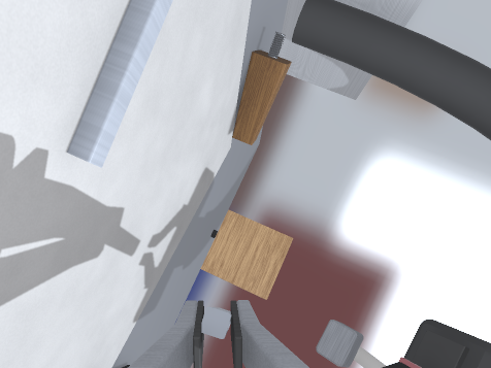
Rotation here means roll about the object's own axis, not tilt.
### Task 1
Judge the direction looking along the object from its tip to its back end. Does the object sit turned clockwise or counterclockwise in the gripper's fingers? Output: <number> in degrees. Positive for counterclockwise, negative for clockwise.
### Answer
18
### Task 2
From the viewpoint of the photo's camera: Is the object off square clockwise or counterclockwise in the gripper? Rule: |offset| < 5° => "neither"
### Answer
clockwise
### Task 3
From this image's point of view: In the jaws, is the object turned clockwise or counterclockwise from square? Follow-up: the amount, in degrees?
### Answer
clockwise, 18°
